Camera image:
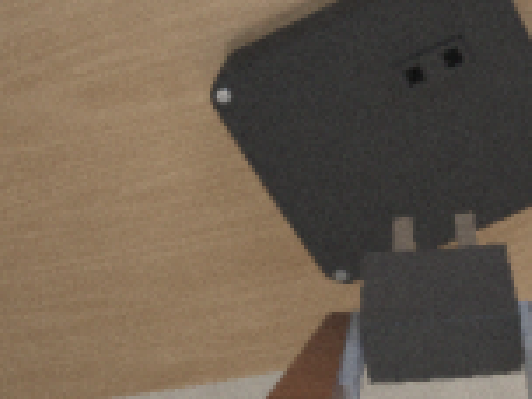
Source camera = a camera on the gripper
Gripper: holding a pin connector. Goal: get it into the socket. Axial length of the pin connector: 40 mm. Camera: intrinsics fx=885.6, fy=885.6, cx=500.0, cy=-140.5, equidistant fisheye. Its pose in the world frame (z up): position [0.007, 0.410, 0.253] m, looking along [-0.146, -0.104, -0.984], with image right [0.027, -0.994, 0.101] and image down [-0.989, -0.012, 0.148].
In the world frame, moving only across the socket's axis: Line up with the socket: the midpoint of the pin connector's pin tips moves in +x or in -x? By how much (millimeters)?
+x, 2.4 mm
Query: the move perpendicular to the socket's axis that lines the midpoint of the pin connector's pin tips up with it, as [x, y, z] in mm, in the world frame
[2.4, -2.4, 0.0]
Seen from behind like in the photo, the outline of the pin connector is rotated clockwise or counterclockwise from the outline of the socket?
clockwise
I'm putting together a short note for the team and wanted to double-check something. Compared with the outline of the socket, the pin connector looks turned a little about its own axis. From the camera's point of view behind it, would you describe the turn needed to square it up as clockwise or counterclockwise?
Counterclockwise
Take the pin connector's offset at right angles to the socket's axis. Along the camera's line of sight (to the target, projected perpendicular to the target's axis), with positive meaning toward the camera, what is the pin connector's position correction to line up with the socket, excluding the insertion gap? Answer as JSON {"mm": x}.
{"mm": 2.2}
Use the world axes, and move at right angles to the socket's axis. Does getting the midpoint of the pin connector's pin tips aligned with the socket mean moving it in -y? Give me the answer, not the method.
yes
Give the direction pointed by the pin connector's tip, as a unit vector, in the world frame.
[0.00, 0.00, -1.00]
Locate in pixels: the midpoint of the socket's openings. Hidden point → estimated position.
(433, 67)
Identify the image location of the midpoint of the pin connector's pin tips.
(434, 223)
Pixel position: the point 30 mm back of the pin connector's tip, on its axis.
(440, 314)
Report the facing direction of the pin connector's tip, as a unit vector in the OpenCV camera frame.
[-0.10, -0.15, 0.98]
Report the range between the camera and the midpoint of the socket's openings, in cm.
24.7 cm
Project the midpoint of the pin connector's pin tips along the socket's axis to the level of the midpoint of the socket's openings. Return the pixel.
(425, 75)
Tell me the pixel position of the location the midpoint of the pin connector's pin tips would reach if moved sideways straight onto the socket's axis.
(446, 212)
